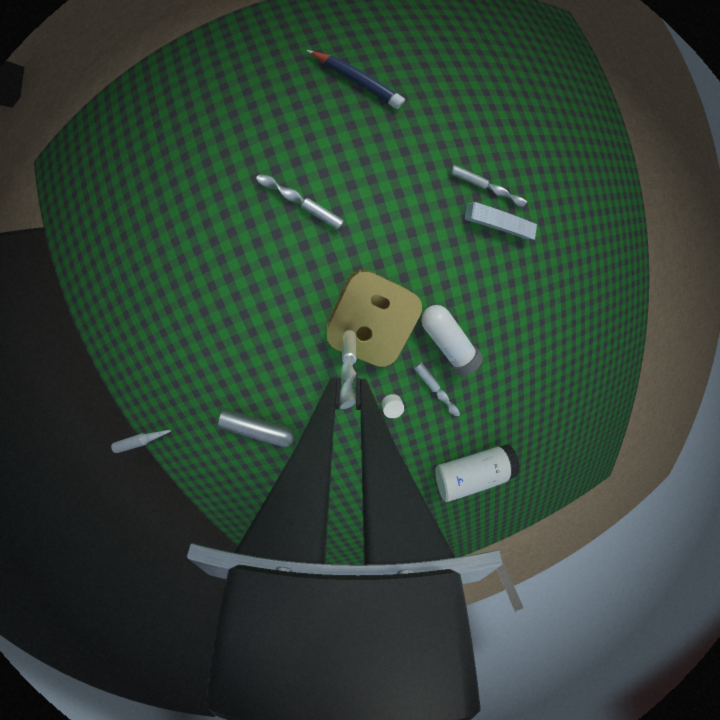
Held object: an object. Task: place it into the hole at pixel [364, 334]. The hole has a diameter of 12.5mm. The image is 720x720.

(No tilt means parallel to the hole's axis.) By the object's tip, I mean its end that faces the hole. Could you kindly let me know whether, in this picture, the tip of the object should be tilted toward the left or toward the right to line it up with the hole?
The tip should be tilted toward the left.
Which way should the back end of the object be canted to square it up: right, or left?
It should be canted right.
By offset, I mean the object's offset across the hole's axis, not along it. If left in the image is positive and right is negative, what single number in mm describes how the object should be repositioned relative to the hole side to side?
-11.3 mm
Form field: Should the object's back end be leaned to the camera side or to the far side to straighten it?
The back end should be leaned 7° to the camera side.
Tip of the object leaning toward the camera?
Yes
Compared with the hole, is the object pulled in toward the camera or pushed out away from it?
Pulled in
